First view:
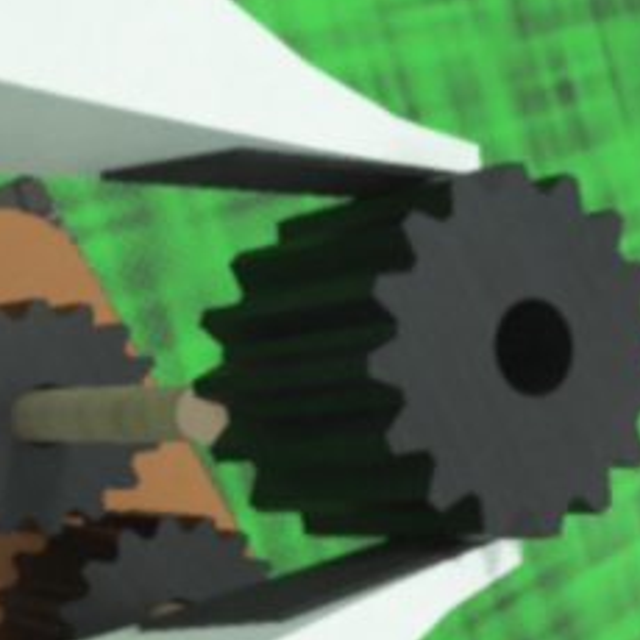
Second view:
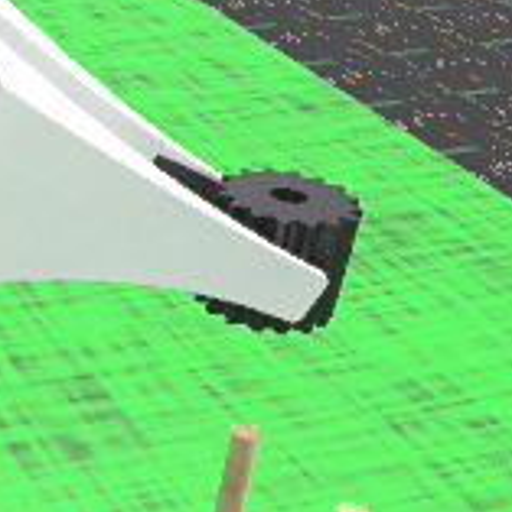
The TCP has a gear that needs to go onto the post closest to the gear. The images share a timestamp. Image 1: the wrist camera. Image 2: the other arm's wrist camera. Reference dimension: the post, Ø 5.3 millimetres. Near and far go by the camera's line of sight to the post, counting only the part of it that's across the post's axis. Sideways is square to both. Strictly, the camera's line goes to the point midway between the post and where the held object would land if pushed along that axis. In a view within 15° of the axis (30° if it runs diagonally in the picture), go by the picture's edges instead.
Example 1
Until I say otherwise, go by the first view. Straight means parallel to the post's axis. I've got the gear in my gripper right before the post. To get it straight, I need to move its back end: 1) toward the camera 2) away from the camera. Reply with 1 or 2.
1
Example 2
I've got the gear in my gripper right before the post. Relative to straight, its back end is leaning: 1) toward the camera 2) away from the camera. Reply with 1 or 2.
2
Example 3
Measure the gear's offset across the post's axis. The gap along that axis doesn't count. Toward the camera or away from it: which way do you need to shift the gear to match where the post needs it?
Away
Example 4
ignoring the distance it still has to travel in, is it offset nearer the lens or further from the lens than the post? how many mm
nearer the lens, 1.2 mm
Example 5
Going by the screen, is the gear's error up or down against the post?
The error is up on the screen.
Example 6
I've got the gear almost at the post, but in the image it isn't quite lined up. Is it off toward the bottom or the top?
top
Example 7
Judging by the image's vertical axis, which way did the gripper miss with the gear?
Up
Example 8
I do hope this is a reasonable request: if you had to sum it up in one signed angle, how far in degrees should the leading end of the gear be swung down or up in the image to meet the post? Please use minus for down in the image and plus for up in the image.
+2°
